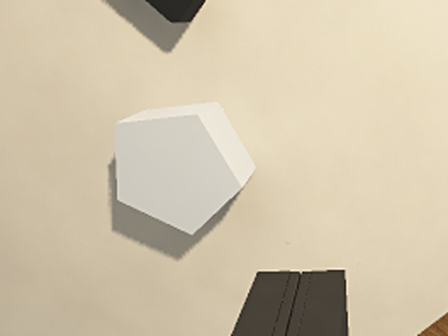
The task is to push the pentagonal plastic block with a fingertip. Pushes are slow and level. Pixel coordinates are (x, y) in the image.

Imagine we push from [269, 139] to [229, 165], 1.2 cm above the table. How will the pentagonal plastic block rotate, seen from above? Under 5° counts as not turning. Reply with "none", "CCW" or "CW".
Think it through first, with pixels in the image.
In the image, it goes mostly left.
The center of mass is at [184, 164]. Projected to the push's height, it's at [187, 161].
The push's line passes below the center of mass.
Pushing left, below the center of mass, turns it clockwise.
Answer: CW
